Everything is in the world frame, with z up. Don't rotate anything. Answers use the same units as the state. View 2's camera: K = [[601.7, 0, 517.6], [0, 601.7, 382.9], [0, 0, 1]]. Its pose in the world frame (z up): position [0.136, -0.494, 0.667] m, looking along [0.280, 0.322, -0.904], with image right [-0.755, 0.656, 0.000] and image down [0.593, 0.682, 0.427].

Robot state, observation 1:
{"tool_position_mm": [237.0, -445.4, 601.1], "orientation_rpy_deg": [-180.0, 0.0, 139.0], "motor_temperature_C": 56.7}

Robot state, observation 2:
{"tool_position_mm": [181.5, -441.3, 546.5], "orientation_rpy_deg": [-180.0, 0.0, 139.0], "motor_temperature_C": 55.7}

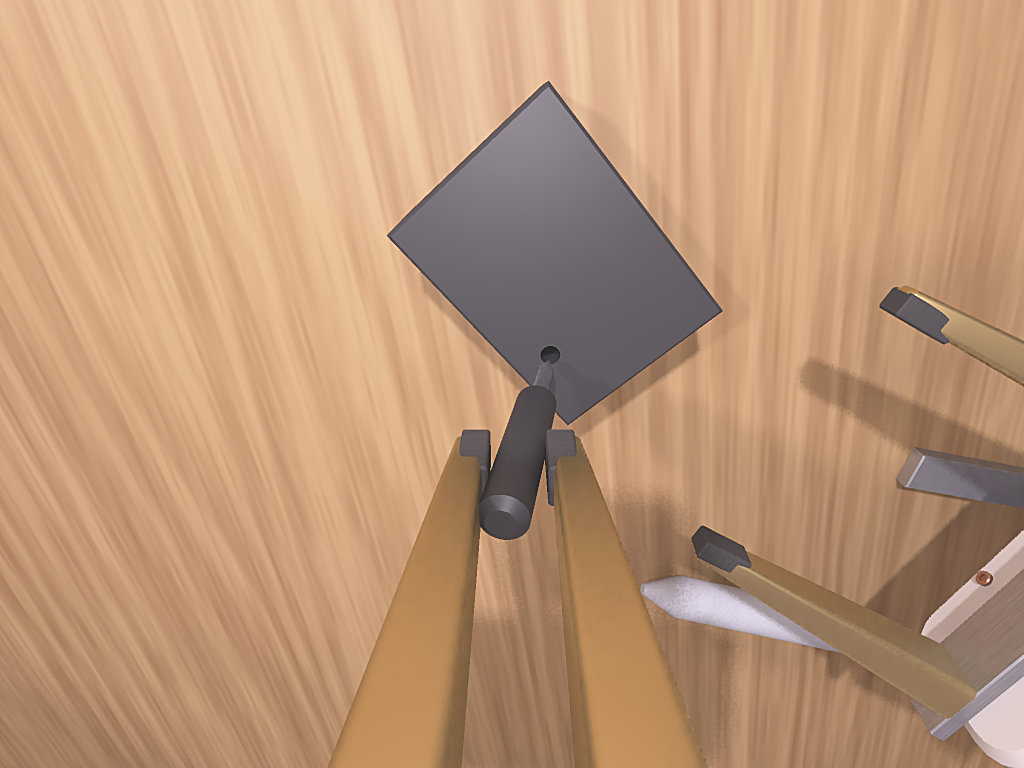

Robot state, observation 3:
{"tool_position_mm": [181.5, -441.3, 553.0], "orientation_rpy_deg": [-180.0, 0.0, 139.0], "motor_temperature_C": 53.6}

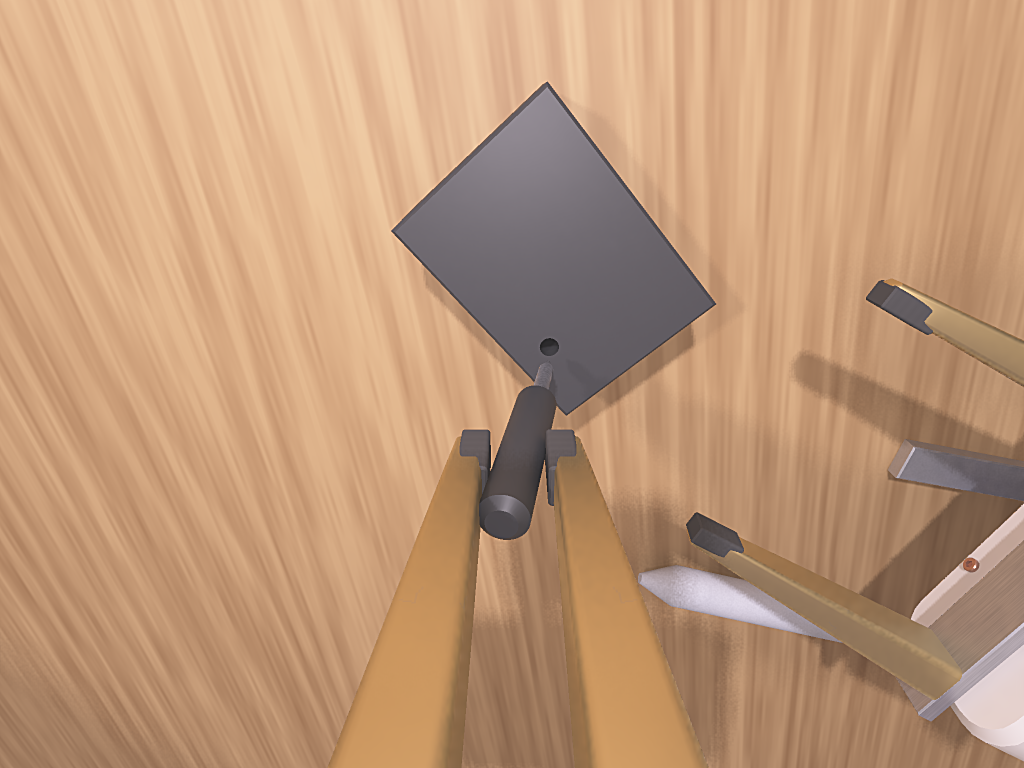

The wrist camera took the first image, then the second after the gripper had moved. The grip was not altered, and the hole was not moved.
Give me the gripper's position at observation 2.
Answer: [181.5, -441.3, 546.5]
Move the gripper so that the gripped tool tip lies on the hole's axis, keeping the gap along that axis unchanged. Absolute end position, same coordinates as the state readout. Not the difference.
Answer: [181.0, -440.6, 553.0]
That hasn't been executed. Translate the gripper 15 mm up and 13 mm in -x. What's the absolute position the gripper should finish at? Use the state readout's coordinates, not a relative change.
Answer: [168.5, -441.3, 568.0]
